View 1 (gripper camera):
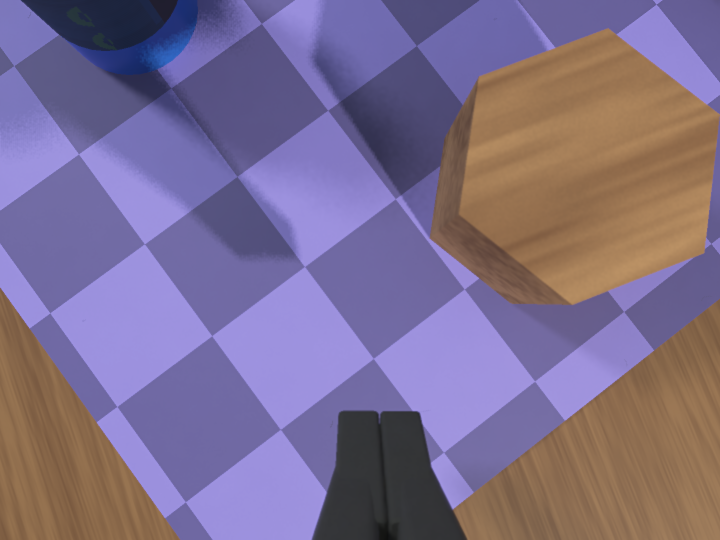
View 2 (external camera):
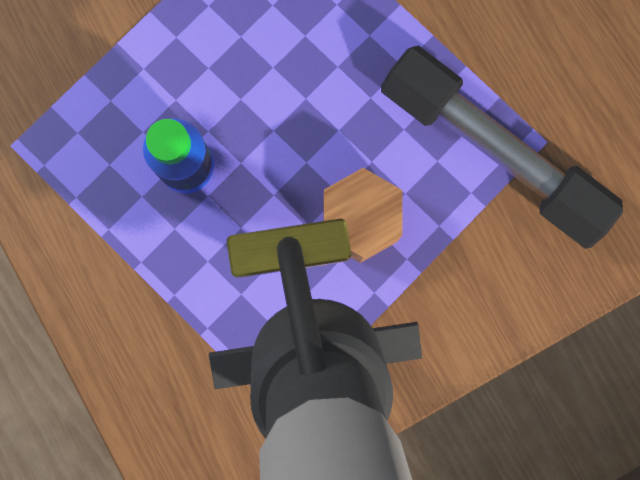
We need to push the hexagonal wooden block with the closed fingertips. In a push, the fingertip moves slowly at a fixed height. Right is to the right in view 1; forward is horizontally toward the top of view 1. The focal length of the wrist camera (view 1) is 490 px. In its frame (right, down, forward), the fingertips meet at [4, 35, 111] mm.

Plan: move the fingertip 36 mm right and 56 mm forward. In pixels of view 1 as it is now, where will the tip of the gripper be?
[530, 180]

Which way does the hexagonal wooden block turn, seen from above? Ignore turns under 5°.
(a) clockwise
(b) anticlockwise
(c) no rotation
a

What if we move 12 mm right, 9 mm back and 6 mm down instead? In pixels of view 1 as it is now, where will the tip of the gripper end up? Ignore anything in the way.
[427, 456]
